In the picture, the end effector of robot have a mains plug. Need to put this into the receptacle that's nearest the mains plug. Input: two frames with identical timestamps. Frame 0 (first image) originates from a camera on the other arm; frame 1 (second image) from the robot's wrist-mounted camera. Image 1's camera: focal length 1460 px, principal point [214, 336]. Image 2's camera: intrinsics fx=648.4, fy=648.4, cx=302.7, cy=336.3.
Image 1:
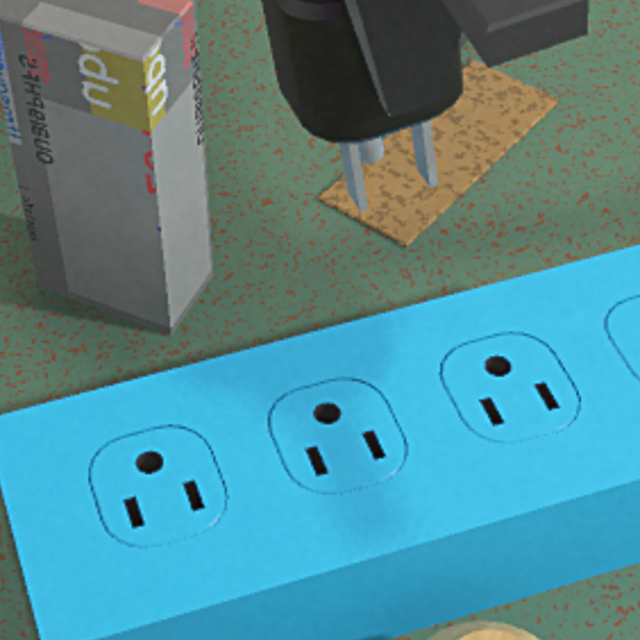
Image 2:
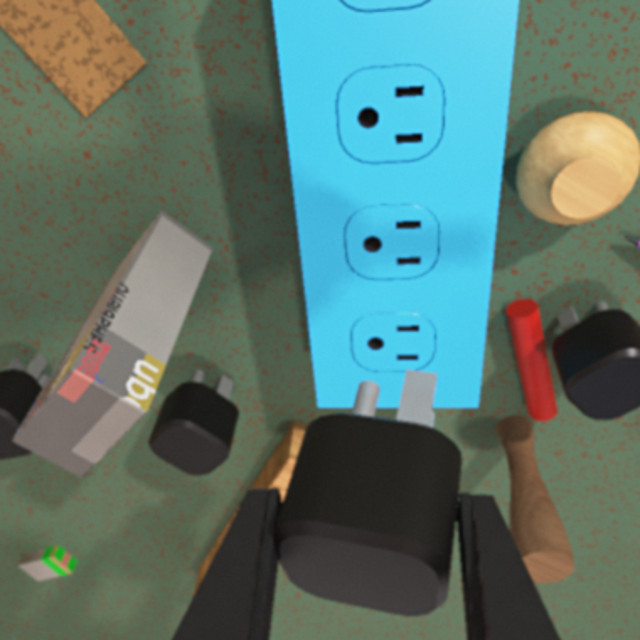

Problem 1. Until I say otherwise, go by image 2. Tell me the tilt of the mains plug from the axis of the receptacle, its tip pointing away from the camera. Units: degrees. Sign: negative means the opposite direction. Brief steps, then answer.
If it were straight, the mains plug would be seen about 43° from end-on
It's seen about 50° from end-on
Its rear end leans 50 - 43 = 7° away from the camera, so its tip points toward the camera
Final answer: -7

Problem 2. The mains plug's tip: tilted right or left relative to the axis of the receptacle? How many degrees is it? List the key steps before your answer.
Tip at [396, 389]
30 mm back along its center line: [371, 512]
If it were straight, that would be at [399, 505]
The difference has a component of 28.3 px left
At about 5.59 px/mm, that's 28.3 / 5.59 = 5.1 mm
Its rear end leans asin(5.1 / 30) = 10° that way, so its tip points right
Final answer: right, 10 degrees

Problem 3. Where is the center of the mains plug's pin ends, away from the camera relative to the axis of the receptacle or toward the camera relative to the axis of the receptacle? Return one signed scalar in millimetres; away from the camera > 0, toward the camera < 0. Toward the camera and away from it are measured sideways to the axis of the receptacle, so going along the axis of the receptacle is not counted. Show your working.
Image 2: tip at [396, 389], receptacle at [391, 243]
Image 1: tip at [382, 174], receptacle at [336, 434]
Let g be the gap along the axis, d the offset away from image 2's camera, and s the offset to the right in image 2
s ≈ 0.6 mm
In image 2 it looks 30.9 mm out along the axis: 0.5 g + 0.86 d = 30.9
In image 1 it looks 45.2 mm out along the axis: 0.6 g - 0.3 d - 0.74 s = 45.2
Solving: g = 72.9 mm, d = -6.4 mm
Final answer: -6.4
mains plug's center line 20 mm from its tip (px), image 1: [367, 77]
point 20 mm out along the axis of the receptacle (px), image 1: [338, 374]
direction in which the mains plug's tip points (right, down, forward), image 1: [0.20, 0.73, 0.65]
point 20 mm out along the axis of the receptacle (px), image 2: [392, 279]
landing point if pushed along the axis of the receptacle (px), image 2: [393, 224]
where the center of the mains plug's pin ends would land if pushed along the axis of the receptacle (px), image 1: [367, 427]
